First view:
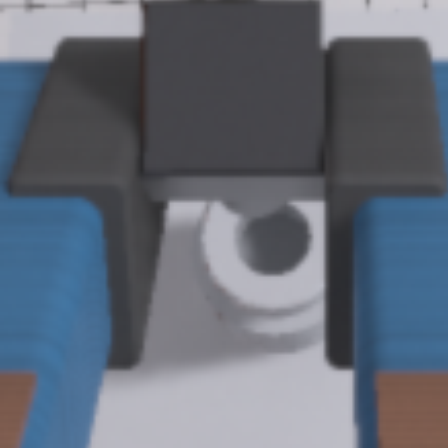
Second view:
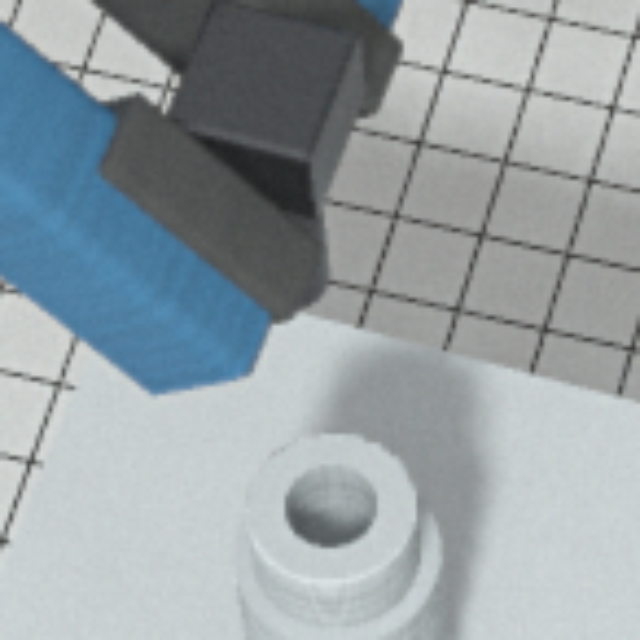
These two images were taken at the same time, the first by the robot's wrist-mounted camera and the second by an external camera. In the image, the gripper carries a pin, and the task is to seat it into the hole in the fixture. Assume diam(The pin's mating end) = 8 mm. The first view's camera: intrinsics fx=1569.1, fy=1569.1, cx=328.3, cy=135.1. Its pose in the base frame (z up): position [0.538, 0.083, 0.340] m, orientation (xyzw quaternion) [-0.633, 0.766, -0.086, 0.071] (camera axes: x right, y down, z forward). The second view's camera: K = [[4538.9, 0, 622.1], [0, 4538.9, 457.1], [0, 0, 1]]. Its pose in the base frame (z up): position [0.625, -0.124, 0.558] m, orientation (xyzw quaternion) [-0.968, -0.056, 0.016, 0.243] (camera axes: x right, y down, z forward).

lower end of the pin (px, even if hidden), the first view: (253, 178)
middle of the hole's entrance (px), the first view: (272, 237)
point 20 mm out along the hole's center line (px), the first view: (266, 208)
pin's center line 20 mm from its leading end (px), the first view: (242, 130)
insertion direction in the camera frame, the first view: [0.00, 0.22, 0.97]
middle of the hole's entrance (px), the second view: (330, 506)
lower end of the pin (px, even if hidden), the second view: (288, 279)
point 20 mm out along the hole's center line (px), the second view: (318, 411)
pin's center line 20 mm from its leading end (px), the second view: (273, 165)
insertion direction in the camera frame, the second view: [0.00, 0.47, 0.88]
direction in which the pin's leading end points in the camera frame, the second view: [0.00, 0.47, 0.88]
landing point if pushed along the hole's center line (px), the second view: (318, 500)
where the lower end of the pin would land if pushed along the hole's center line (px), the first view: (270, 249)
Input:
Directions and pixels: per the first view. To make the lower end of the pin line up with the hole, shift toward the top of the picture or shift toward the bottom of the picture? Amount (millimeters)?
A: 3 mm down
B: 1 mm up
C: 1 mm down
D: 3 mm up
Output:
B
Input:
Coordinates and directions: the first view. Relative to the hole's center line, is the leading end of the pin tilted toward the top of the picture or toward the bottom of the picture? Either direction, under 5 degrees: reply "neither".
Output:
neither
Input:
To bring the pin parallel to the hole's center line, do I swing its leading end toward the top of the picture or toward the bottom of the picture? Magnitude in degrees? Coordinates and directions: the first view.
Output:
0 degrees
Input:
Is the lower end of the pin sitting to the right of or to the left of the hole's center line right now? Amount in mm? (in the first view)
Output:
0 mm
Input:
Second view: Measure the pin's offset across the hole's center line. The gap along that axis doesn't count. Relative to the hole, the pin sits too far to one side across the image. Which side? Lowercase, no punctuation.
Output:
left
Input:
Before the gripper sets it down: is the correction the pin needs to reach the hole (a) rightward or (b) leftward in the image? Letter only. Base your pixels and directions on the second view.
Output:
a
